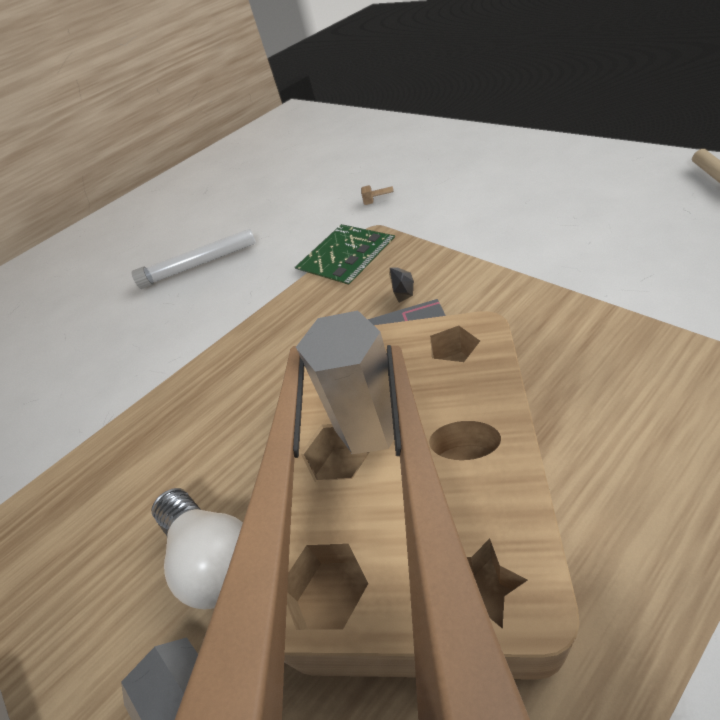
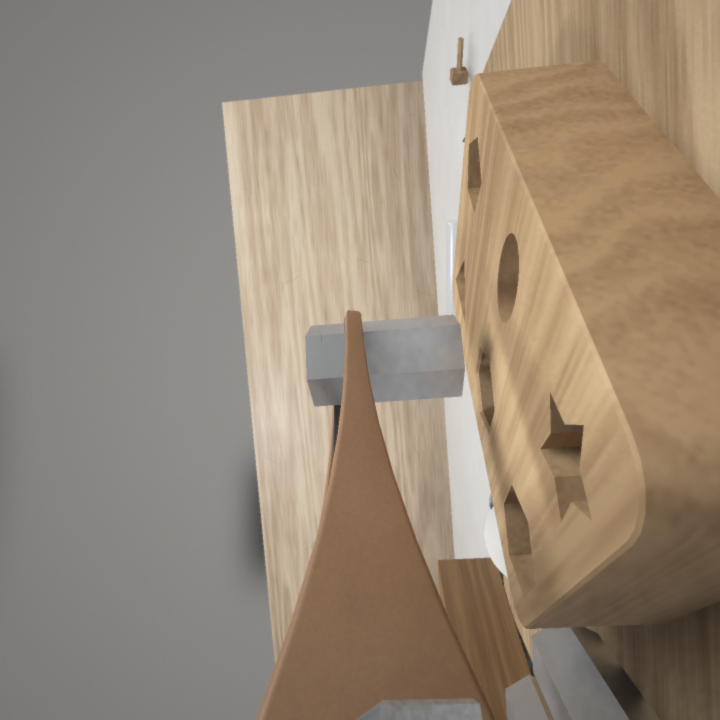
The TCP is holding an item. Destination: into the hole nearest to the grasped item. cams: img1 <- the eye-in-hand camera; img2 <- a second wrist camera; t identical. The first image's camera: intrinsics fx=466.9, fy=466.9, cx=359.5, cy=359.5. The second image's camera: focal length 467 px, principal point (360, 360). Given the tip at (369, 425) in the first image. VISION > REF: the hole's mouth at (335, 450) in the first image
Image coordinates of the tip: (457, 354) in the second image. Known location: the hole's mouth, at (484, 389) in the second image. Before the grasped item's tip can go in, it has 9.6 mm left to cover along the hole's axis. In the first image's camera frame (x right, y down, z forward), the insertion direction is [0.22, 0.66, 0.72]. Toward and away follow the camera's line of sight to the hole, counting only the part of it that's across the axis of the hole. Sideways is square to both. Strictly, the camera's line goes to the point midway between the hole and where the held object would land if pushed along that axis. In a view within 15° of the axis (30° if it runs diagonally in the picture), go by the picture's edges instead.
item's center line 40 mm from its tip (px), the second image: (334, 363)
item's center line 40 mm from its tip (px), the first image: (343, 355)
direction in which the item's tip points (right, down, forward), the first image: [0.22, 0.66, 0.72]
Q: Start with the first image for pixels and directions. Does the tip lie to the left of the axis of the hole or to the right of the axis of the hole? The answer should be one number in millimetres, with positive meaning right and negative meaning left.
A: +15.8
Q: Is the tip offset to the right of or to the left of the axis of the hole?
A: right
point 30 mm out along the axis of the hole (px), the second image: (396, 395)
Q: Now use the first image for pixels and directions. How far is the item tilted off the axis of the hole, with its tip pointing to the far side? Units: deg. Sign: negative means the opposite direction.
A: 0
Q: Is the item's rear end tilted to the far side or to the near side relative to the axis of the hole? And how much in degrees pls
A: 0°
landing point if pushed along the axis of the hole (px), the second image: (487, 352)
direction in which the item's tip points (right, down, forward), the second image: [1.00, -0.07, -0.06]
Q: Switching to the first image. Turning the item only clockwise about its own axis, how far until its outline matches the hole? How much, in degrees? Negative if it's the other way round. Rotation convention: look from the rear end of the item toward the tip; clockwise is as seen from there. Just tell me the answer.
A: +4
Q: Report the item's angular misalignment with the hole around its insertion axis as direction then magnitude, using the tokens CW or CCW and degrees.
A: CCW 4
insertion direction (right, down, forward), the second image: [1.00, -0.07, -0.06]
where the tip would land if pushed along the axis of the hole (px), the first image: (374, 438)
